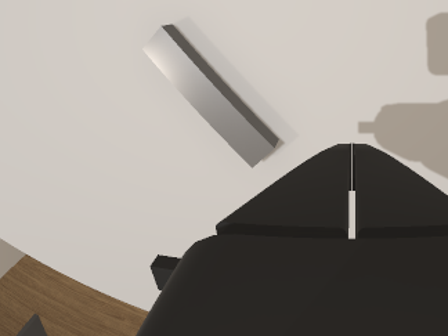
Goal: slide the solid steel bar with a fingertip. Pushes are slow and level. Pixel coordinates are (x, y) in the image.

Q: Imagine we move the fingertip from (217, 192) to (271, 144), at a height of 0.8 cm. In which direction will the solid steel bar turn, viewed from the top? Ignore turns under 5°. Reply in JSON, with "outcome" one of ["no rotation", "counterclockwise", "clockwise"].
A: {"outcome": "counterclockwise"}
